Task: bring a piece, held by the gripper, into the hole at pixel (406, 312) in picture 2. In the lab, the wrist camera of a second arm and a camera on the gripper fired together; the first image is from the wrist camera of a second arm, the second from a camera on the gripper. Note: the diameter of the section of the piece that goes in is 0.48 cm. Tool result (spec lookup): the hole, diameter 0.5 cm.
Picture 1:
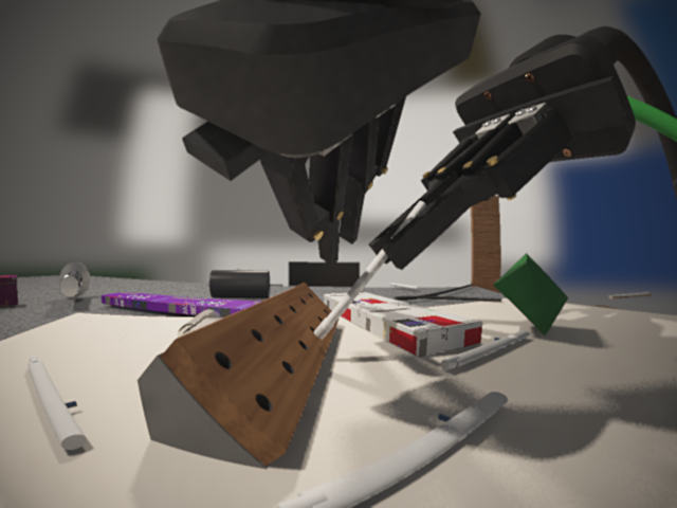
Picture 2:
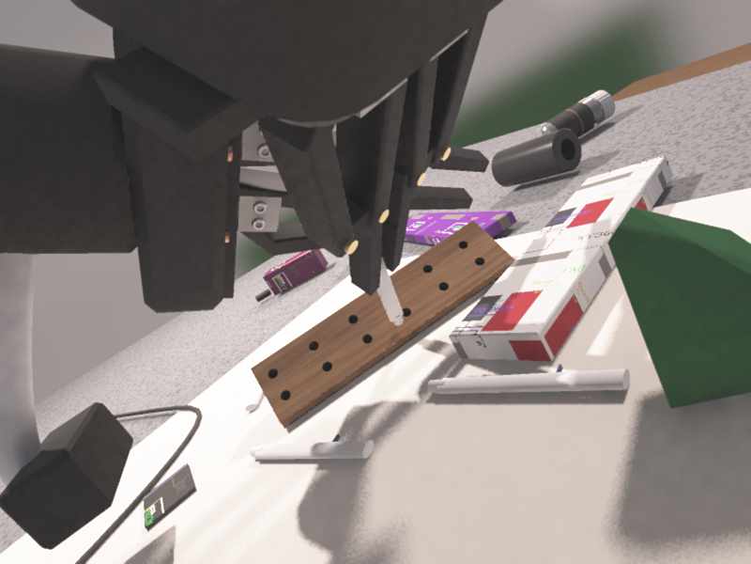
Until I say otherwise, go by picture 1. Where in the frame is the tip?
(318, 335)
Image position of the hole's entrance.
(313, 330)
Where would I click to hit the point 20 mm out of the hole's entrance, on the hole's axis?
(346, 300)
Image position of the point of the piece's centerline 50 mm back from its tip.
(394, 242)
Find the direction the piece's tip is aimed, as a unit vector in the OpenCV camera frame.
[-0.62, 0.78, 0.07]
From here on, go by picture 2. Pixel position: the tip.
(398, 321)
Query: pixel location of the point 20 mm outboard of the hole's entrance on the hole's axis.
(402, 293)
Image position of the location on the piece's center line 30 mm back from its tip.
(384, 287)
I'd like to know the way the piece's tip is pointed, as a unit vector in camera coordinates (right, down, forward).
[0.23, 0.56, 0.80]
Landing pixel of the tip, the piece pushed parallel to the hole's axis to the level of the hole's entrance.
(398, 323)
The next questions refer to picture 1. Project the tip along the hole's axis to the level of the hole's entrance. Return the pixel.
(315, 338)
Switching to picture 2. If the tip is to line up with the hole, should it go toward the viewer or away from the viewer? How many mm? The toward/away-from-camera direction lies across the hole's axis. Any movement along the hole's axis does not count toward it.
Away, 4.9 mm
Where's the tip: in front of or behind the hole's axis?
In front
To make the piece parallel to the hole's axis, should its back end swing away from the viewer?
No
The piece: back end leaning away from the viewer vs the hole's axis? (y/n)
Yes
